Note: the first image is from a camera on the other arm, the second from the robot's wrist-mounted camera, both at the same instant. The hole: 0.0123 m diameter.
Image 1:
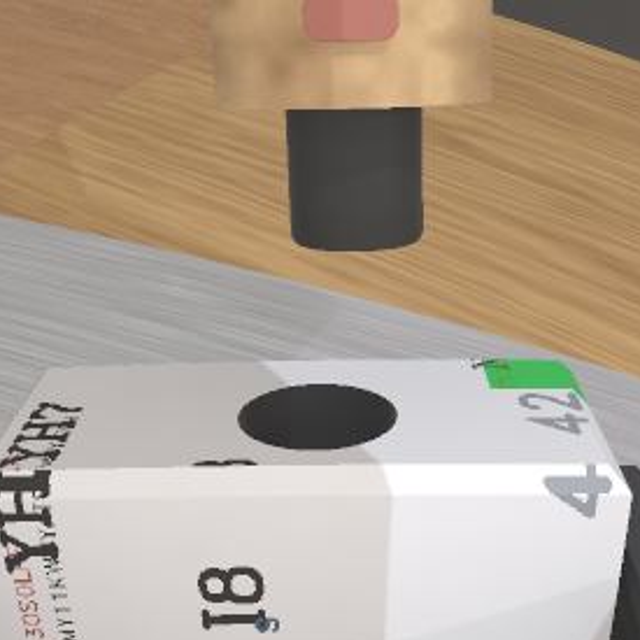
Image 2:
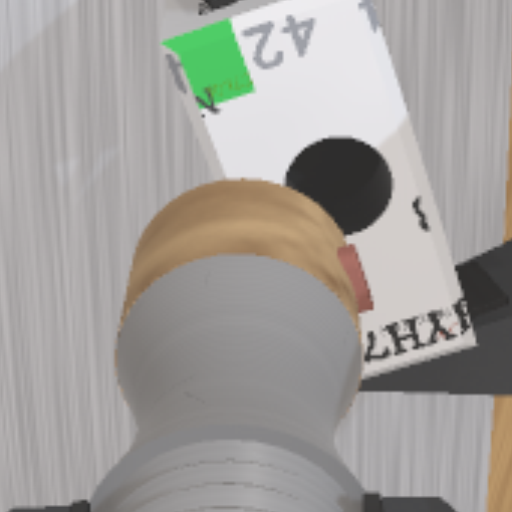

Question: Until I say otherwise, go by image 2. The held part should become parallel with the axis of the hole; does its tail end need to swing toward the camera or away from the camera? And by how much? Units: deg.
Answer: Toward, 1°
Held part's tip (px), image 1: (357, 238)
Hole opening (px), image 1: (317, 414)
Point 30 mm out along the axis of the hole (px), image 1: (306, 14)
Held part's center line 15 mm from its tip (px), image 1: (352, 55)
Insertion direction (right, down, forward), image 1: [0.02, 0.85, 0.53]
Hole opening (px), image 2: (338, 187)
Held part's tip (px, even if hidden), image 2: (244, 229)
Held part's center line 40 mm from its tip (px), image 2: (235, 444)
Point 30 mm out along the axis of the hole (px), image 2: (364, 306)
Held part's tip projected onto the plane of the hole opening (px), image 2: (243, 190)
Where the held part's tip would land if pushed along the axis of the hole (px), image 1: (358, 364)
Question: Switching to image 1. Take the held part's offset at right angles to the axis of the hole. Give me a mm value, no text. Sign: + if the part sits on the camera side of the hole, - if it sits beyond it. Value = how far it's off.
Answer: -10.2
